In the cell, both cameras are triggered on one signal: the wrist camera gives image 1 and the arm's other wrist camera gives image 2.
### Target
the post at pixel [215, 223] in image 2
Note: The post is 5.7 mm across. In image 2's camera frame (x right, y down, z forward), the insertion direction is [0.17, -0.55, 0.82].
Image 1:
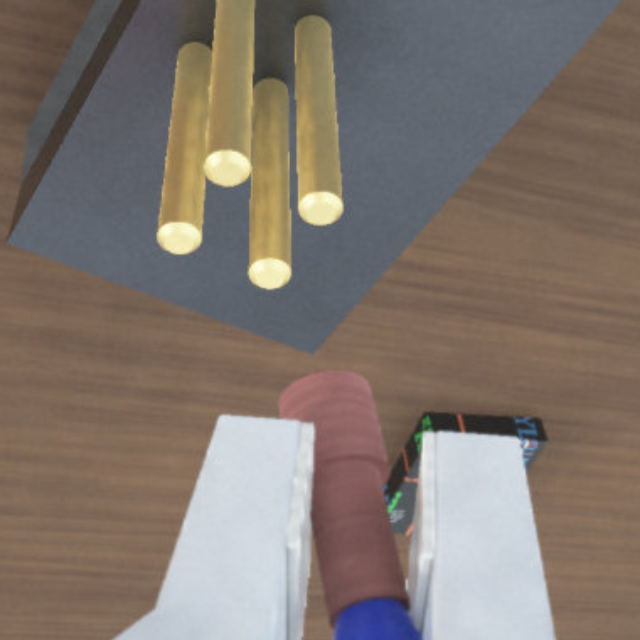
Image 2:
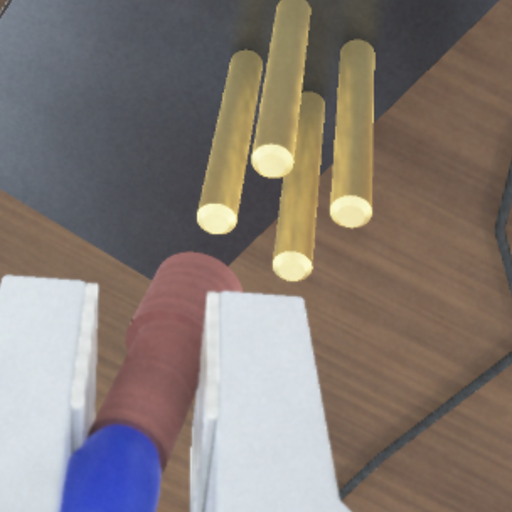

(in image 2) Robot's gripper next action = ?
Tilt the grasped piece's tail end 8 deg right and 4 deg farther from the camera, pivoting on its leading end. Move the grasped piece 0.88 cm farther from the camera. Then push it straight on.
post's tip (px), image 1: [321, 213]
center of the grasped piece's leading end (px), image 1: [324, 395]
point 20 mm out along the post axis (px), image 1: [326, 330]
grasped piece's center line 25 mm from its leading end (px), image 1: [366, 596]
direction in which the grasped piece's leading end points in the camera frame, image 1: [-0.20, -0.73, 0.65]
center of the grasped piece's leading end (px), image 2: [199, 288]
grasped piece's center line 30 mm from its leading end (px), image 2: [116, 473]
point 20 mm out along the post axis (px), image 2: [195, 325]
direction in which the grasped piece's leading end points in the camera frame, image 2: [0.31, -0.46, 0.84]
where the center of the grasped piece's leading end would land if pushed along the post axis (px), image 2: [222, 174]
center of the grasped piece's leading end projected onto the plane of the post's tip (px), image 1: [318, 263]
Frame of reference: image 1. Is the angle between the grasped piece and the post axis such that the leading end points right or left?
left
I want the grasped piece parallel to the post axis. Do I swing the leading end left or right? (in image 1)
right
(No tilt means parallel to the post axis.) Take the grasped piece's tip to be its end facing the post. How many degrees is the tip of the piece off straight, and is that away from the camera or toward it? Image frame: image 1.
5°, toward the camera
